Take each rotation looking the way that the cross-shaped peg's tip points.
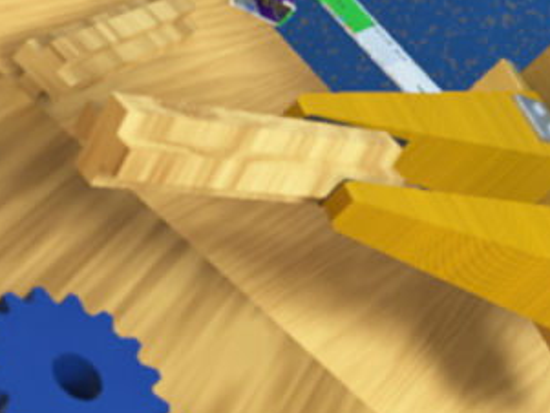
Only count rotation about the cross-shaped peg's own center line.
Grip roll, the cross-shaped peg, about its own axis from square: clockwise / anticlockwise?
Clockwise

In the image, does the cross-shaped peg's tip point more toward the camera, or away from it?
Toward
